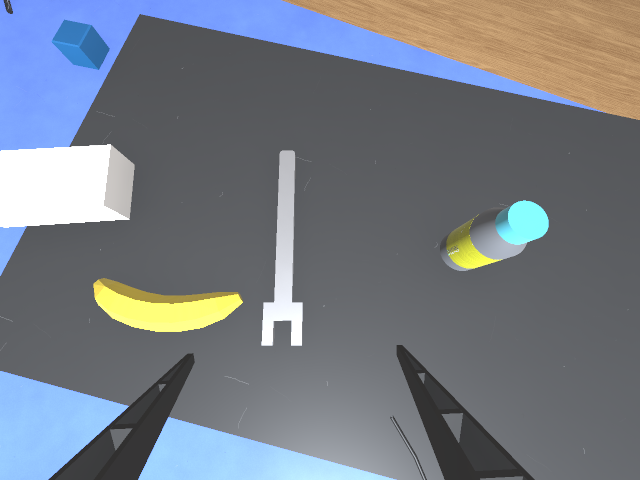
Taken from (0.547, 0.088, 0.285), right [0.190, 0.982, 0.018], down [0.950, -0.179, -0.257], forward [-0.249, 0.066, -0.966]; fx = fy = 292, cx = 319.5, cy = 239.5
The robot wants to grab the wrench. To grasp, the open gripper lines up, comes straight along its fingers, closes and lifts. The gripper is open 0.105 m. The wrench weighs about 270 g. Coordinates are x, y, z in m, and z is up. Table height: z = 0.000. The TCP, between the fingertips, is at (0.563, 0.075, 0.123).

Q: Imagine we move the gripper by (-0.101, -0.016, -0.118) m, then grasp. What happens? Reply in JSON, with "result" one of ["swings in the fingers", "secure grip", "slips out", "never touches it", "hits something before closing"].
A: {"result": "secure grip"}
